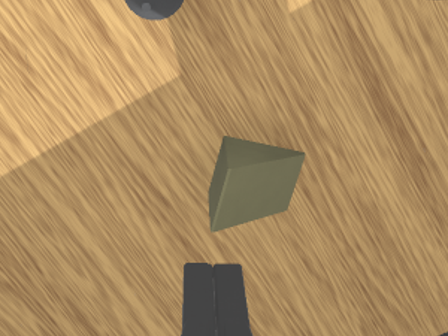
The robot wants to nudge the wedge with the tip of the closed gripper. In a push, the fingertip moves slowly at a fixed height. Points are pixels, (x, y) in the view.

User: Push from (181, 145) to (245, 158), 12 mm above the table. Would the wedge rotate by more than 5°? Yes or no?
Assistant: Yes
